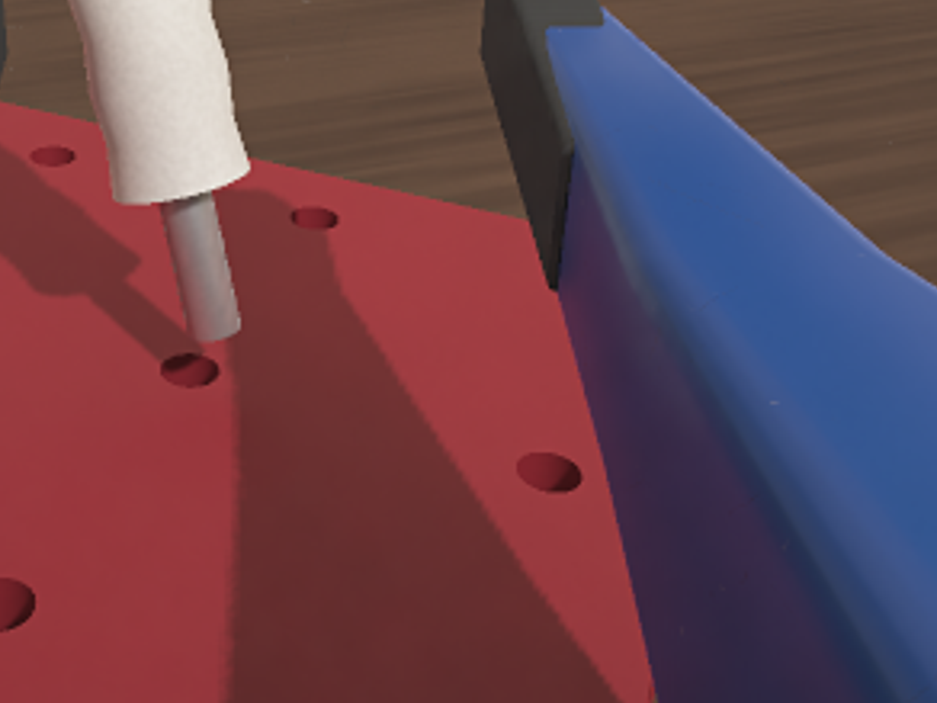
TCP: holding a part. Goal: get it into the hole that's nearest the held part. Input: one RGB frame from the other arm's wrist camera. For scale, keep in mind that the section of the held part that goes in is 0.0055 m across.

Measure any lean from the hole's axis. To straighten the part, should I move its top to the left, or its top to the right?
Top to the right

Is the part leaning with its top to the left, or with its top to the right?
Top to the left

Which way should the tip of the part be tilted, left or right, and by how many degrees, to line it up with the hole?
Left, 14.7 degrees

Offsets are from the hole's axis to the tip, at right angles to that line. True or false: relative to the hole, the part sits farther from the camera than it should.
False

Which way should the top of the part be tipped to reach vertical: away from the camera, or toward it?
toward

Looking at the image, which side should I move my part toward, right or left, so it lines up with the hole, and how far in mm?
Left, 2.5 mm

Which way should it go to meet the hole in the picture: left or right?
Left
